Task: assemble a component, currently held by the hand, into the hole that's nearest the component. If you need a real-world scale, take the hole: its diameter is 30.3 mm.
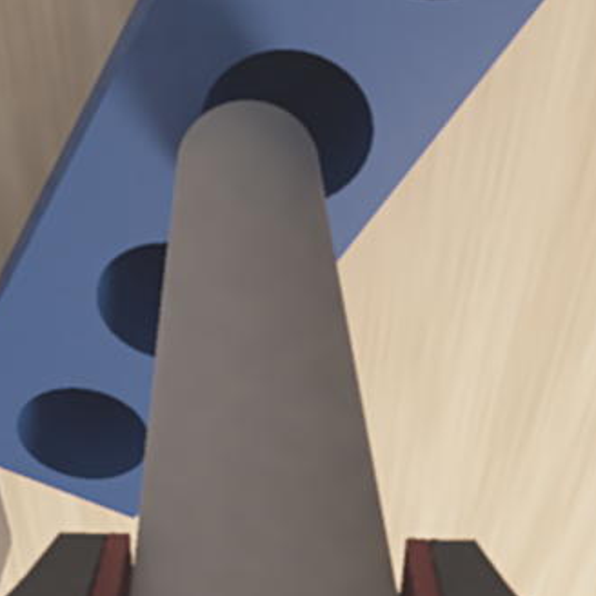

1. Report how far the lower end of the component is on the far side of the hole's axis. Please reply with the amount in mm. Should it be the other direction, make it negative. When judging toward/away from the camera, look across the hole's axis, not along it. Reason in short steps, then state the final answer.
Tip at (247, 168), hole at (286, 132)
Gap along the axis ≈ 3.3 mm
Pushed straight in, it lands at (249, 159)
Its miss has a component of 30.6 px to the far side
Scale that way ≈ 5.07 px/mm
Offset = 30.6 / 5.07 = 6.0 mm
Final answer: 6.0

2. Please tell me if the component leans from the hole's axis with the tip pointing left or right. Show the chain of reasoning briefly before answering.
Tip at (247, 168)
50 mm back along its center line: (254, 330)
If it were straight, that would be at (223, 358)
The difference has a component of 27.5 px right
At about 7.55 px/mm, that's 27.5 / 7.55 = 3.6 mm
Its back end leans asin(3.6 / 50) = 4° that way, so its tip points left
Final answer: left

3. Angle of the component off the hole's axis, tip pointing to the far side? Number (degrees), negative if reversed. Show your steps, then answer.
Tip at (247, 168)
50 mm back along its center line: (254, 330)
If it were straight, that would be at (223, 358)
The difference has a component of 29.1 px to the near side
At about 5.68 px/mm, that's 29.1 / 5.68 = 5.1 mm
Its back end leans asin(5.1 / 50) = 6° that way, so its tip points to the far side
Final answer: 6
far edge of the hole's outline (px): (278, 205)
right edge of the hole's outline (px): (372, 141)
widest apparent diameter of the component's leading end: 141 px
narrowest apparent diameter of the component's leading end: 129 px
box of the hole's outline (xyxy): [200, 49, 373, 206]
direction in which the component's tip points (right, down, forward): [-0.06, -0.57, 0.82]
